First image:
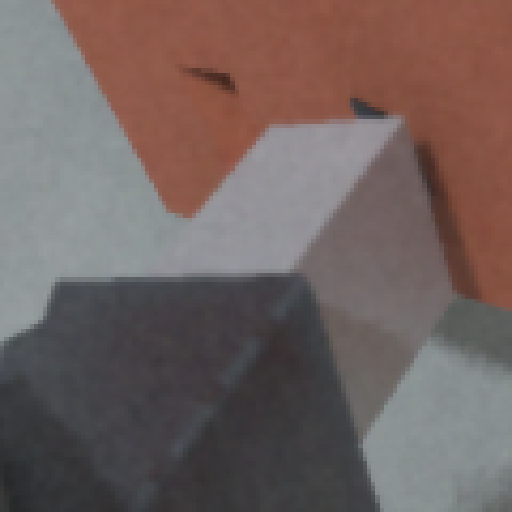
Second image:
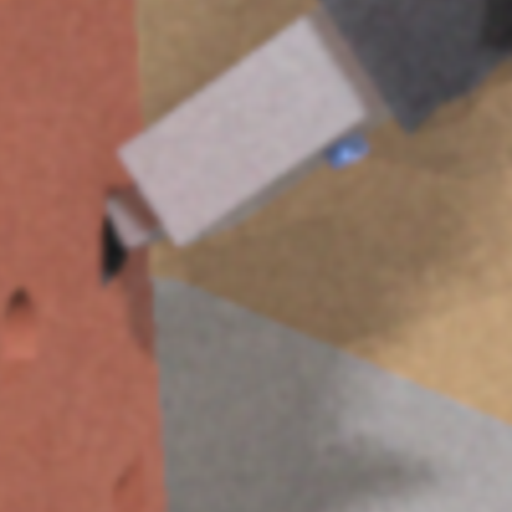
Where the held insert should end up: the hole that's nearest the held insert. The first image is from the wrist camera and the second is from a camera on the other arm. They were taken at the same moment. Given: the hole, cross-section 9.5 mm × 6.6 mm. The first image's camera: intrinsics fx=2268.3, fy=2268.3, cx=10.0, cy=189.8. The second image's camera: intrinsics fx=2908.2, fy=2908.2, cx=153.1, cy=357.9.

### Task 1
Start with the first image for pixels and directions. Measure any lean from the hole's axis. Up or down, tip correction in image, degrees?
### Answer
Down 11°
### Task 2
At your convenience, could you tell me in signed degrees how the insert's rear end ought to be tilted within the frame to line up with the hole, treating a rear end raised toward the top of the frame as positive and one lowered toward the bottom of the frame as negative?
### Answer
+11°
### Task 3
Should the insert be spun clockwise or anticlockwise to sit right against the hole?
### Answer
anticlockwise
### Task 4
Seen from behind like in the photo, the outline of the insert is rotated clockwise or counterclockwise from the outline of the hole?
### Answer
clockwise
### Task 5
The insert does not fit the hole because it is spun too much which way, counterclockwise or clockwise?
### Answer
clockwise
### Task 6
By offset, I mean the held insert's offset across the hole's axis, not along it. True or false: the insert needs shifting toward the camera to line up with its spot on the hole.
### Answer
False
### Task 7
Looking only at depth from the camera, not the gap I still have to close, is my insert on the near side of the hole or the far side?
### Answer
It's on the near side.
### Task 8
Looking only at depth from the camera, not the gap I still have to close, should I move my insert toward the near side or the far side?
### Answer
Toward the far side.
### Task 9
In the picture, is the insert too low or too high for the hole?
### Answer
It's too low in the picture.
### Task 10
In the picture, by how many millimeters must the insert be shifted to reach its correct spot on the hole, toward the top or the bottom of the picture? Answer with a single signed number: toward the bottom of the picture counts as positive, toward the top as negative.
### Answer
-0.9 mm
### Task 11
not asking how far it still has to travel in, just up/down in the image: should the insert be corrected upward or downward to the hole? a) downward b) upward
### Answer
b
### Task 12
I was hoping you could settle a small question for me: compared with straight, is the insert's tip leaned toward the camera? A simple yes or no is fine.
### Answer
No
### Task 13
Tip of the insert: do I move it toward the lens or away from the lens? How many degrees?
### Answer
Toward the lens, 33°
